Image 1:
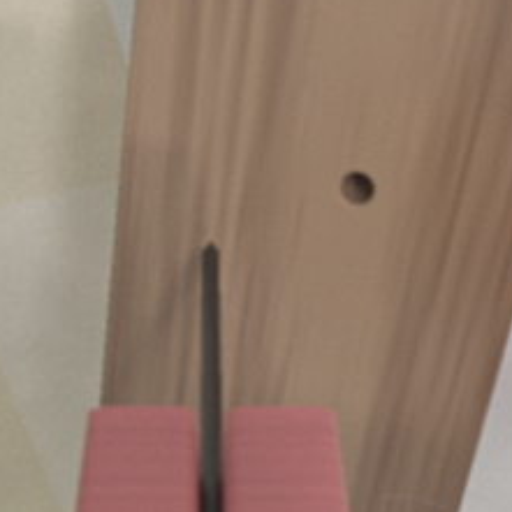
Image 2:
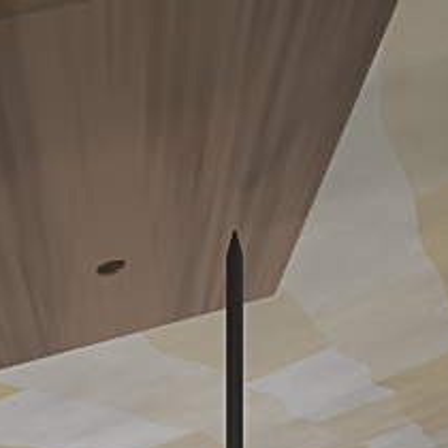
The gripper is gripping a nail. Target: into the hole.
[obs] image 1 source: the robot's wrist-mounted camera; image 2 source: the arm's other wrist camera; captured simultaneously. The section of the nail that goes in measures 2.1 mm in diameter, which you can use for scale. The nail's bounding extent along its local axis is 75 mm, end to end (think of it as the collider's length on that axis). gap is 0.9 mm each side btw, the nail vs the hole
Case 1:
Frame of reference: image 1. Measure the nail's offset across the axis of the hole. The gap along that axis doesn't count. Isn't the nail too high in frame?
No
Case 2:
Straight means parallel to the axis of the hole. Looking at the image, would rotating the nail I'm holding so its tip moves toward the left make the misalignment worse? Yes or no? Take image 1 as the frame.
Yes
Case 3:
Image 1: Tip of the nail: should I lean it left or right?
Right.
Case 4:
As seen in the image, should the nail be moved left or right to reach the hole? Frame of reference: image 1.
Right
